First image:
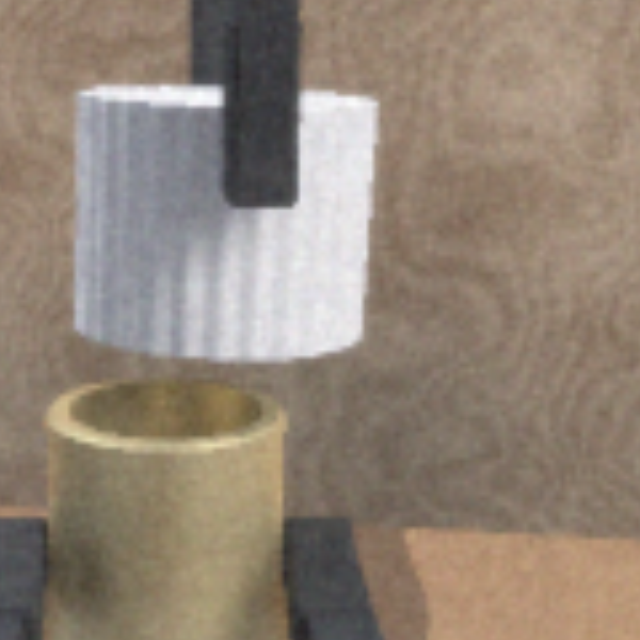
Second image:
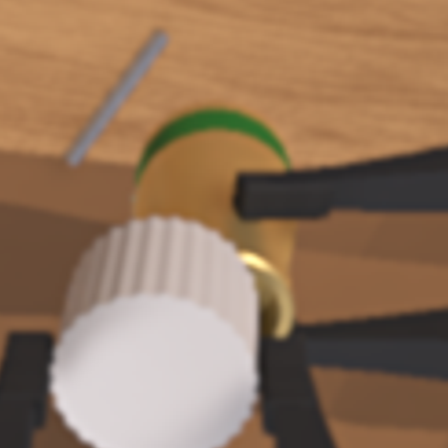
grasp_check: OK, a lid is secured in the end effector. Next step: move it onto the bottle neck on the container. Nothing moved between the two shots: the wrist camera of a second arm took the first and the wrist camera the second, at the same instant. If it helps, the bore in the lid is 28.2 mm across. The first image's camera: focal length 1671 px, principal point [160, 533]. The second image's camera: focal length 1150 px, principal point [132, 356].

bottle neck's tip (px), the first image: [165, 408]
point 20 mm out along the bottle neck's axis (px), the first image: [165, 230]
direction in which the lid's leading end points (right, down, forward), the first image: [-0.03, 0.95, 0.31]
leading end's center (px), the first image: [217, 329]
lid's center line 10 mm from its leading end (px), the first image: [221, 243]
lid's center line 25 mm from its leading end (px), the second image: [153, 378]
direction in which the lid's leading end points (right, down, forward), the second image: [0.08, -0.55, 0.83]
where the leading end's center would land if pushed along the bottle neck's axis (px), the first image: [217, 379]
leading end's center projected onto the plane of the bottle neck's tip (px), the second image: [163, 282]

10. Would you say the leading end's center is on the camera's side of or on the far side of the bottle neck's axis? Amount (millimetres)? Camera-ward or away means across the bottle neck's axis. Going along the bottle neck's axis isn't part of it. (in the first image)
far side, 12 mm

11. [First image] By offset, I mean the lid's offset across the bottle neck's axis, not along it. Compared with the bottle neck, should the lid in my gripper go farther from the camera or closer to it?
It should go closer to the camera.
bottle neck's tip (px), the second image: [222, 315]
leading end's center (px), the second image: [163, 300]
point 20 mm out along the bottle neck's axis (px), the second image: [226, 379]

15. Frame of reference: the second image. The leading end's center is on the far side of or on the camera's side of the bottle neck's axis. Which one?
camera's side
